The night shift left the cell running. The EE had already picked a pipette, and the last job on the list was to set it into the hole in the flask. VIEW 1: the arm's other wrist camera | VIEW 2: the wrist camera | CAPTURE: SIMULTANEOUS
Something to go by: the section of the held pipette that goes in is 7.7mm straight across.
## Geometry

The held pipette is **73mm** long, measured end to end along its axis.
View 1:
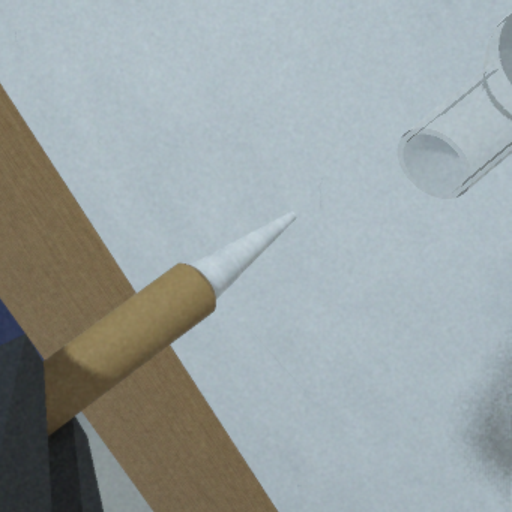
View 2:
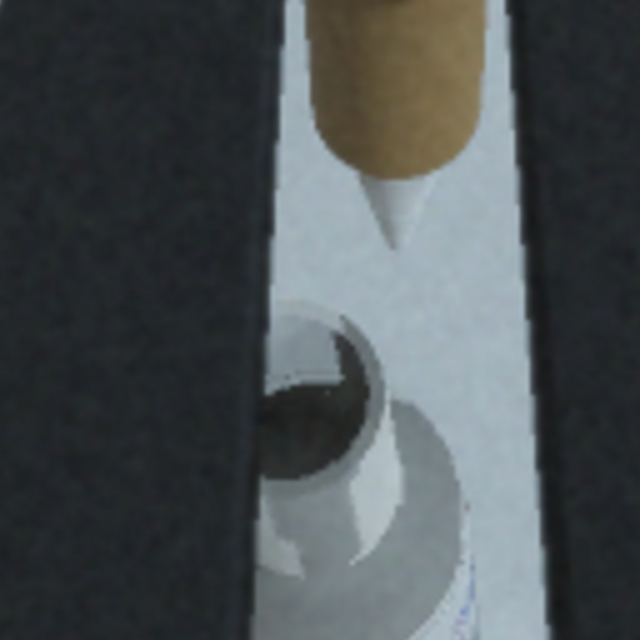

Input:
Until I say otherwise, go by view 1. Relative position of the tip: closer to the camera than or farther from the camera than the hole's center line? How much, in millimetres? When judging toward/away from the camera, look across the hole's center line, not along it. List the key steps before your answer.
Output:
View 1: tip at (293, 215), hole at (432, 164)
View 2: tip at (397, 240), hole at (286, 396)
Let g be the gap along the axis, d the offset away from view 1's camera, and s the offset downward in view 1
s ≈ -8.7 mm
In view 1 it looks 20.5 mm out along the axis: 0.79 g + 0.62 d + 0.02 s = 20.5
In view 2 it looks 7.6 mm out along the axis: 0.32 g + 0.9 d - 0.28 s = 7.6
Solving: g = 30.1 mm, d = -4.9 mm
Answer: Closer, 4.9 mm

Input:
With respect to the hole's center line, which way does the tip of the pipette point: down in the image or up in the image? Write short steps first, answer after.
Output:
Tip at (293, 215)
50 mm back along its center line: (66, 383)
If it were straight, that would be at (72, 393)
The difference has a component of 12.0 px up in the image
At about 6.1 px/mm, that's 12.0 / 6.1 = 2.0 mm
Its rear end leans asin(2.0 / 50) = 2° that way, so its tip points down in the image
Answer: Down

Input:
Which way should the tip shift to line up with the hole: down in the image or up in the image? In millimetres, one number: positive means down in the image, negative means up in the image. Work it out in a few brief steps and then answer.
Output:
Tip at (293, 215), hole at (432, 164)
Gap along the axis ≈ 30.2 mm
Pushed straight in, it lands at (415, 116)
Its miss has a component of 48.2 px up in the image
Scale that way ≈ 5.52 px/mm
Offset = 48.2 / 5.52 = 8.7 mm
Answer: 8.7

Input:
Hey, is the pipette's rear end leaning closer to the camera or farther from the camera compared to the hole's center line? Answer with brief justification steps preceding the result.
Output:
If it were straight, the pipette would be seen about 60° from end-on
It's seen about 59° from end-on
Its rear end leans 60 - 59 = 1° closer to the camera, so its tip points farther from the camera
Answer: Closer

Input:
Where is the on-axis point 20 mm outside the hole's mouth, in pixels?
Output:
(355, 228)

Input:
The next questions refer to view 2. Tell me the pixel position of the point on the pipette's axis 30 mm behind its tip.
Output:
(396, 44)

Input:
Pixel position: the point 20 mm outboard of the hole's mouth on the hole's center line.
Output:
(261, 304)

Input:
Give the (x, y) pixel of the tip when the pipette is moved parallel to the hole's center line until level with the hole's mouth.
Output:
(416, 387)

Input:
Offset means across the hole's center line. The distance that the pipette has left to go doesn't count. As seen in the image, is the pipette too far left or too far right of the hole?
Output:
Too far right
